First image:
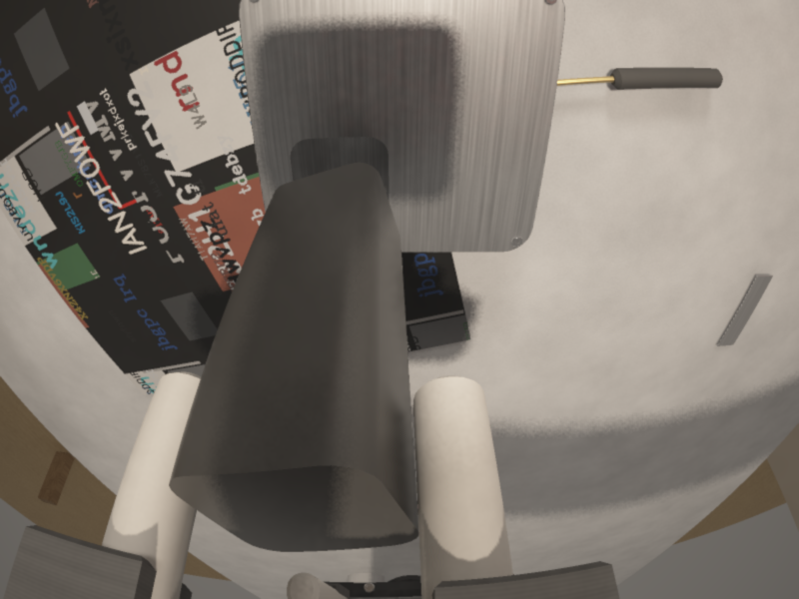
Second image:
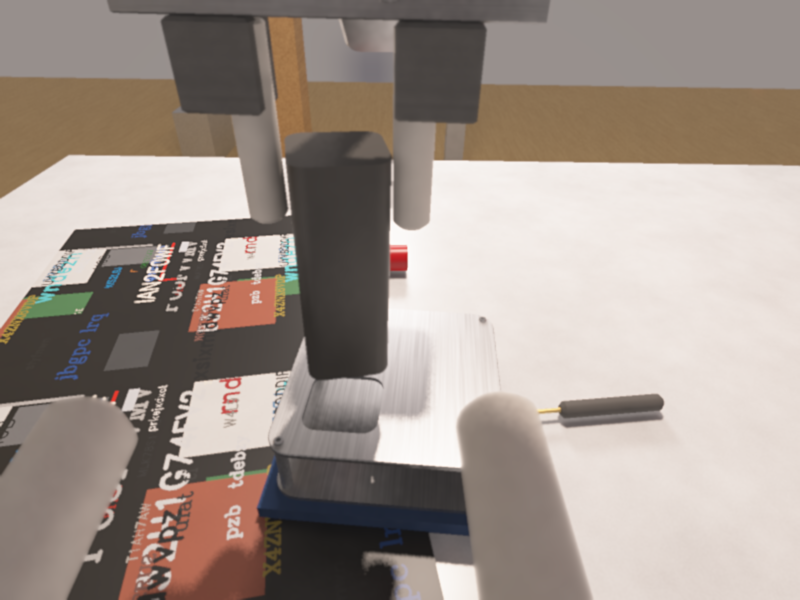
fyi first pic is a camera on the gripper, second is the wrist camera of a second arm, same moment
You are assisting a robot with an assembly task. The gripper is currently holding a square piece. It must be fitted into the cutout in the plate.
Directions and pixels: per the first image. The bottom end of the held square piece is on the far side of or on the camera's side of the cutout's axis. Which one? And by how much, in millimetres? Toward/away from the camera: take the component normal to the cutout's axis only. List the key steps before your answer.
The first image: leading end at [337, 221], cutout at [340, 182]
The second image: leading end at [345, 350], cutout at [344, 402]
Let g be the gap along the axis, d the offset away from the first image's camera, and s the offset to the right in the first image
s ≈ 1.5 mm
In the first image it looks 10.6 mm out along the axis: 0.44 g + 0.9 d - 0.01 s = 10.6
In the second image it looks 19.8 mm out along the axis: 0.67 g - 0.65 d - 0.34 s = 19.8
Solving: g = 28.3 mm, d = -2.1 mm
Final answer: 2.1 mm to the camera's side

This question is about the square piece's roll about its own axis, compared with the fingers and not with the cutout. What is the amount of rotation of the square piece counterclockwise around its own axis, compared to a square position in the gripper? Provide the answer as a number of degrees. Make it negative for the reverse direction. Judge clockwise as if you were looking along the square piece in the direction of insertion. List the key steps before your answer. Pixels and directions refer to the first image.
Across its leading end, its midline runs from [287, 235] to [390, 207]
Square in the fingers, that would run from [283, 223] to [392, 220]
So it's rolled about 15° counterclockwise
Final answer: +15

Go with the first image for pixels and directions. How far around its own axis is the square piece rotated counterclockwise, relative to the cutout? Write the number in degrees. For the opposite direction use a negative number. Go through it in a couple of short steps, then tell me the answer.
Across its leading end, its midline runs from [287, 235] to [390, 207]
Matched to the cutout, that would run from [283, 223] to [392, 220]
So it's rolled about 15° counterclockwise
Final answer: +15

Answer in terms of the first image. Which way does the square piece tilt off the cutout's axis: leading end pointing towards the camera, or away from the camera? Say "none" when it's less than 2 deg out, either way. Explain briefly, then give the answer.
Leading end at [337, 221]
50 mm back along its center line: [316, 359]
If it were straight, that would be at [312, 360]
The difference has a component of 1.0 px towards the camera
At about 3.51 px/mm, that's 1.0 / 3.51 = 0.3 mm
Its back end leans asin(0.3 / 50) = 0° that way
Final answer: none
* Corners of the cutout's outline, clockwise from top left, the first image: [288, 139], [388, 136], [389, 223], [298, 224]
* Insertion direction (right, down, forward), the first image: [-0.02, -0.64, 0.77]
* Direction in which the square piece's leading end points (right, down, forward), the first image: [-0.04, -0.64, 0.77]
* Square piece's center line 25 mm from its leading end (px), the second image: [343, 299]
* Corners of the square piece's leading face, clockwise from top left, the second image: [305, 330], [378, 323], [390, 373], [308, 382]
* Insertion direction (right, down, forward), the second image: [-0.01, 0.81, 0.59]
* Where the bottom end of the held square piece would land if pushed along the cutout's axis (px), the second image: [349, 399]
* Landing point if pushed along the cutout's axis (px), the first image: [346, 178]
